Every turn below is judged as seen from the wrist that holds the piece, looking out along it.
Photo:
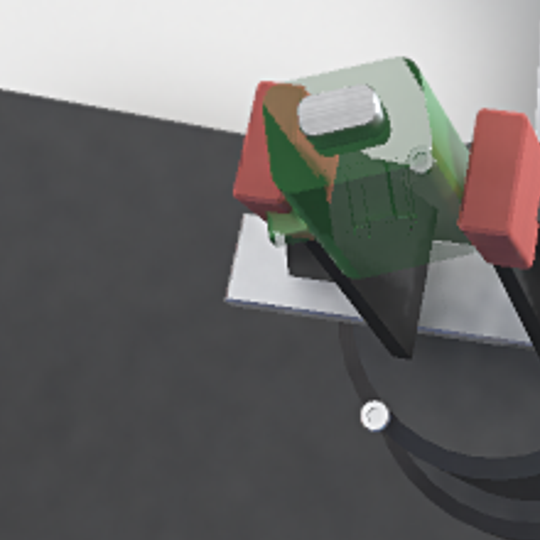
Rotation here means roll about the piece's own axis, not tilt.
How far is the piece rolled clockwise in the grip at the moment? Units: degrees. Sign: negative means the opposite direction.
20
